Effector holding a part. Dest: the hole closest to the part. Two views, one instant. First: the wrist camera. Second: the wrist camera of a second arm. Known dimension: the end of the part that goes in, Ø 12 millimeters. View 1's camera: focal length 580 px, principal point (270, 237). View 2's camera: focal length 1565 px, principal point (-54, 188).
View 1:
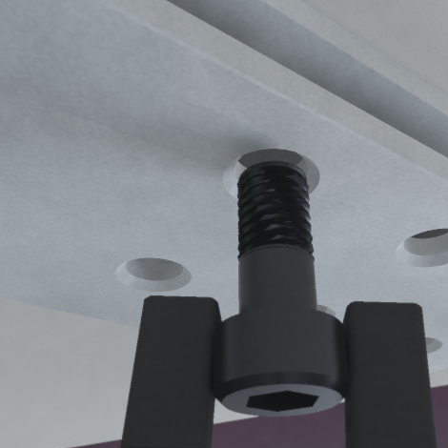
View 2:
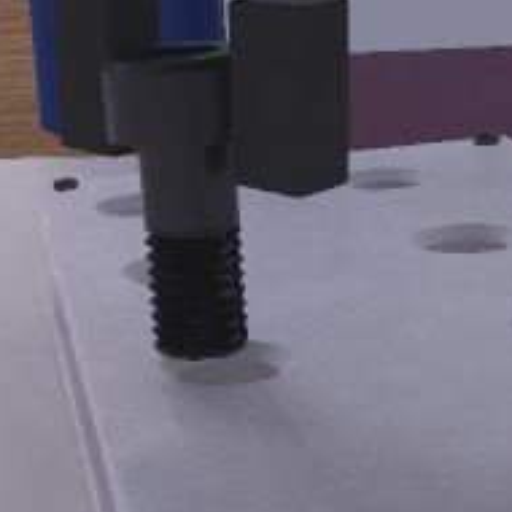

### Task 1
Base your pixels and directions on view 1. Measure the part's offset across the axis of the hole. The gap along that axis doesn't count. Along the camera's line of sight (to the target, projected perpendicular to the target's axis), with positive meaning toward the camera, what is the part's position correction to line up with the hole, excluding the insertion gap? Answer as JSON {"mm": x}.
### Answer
{"mm": -4.2}
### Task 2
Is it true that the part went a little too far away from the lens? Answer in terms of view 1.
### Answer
No
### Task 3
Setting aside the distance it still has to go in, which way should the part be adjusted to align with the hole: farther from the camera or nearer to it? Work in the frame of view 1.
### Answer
Farther
